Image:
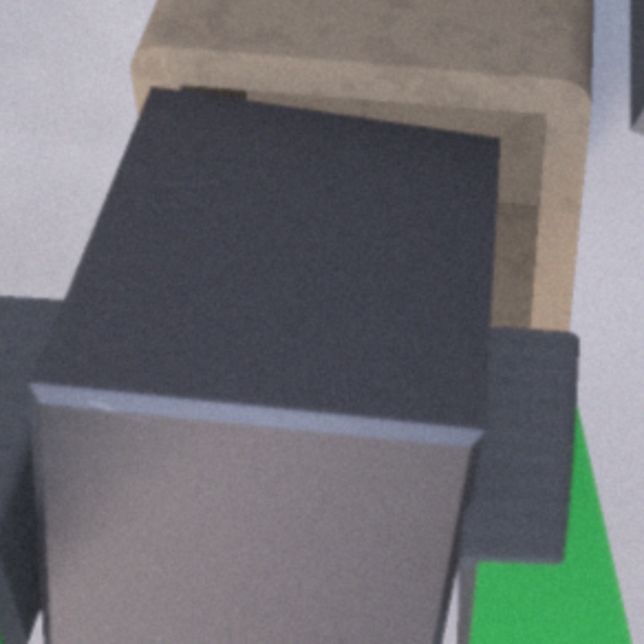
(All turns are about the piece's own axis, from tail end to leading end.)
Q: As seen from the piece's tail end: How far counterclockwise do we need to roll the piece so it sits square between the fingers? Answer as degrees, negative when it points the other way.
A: +6
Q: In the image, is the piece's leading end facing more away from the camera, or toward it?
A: Away
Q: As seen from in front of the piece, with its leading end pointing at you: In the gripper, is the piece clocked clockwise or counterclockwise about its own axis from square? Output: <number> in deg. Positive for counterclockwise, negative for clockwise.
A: +6
